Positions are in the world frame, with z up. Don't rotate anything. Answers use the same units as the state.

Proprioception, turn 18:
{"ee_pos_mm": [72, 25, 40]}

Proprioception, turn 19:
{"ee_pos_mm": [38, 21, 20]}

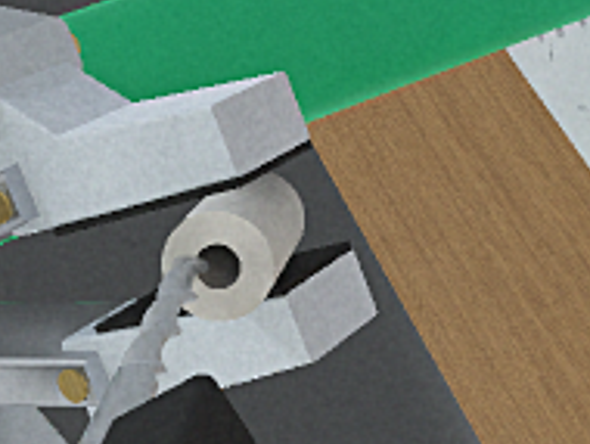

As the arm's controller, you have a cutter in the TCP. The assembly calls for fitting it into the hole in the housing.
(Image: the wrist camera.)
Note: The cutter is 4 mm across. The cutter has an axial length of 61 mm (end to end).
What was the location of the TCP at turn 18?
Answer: [72, 25, 40]
